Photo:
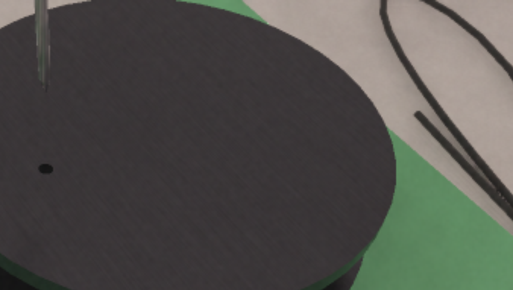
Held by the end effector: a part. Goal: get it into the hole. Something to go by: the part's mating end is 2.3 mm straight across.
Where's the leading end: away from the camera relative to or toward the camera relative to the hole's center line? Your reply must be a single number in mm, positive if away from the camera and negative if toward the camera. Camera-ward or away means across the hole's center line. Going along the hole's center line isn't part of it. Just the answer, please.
-1
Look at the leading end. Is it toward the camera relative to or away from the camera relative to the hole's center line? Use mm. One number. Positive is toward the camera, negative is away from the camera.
+1
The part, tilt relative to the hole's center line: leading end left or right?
right
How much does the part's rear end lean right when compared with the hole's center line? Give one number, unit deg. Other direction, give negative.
-6.6
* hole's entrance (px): [45, 168]
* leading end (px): [45, 91]
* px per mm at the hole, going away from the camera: 3.3
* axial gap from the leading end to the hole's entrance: 20 mm
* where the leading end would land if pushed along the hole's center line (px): [38, 170]
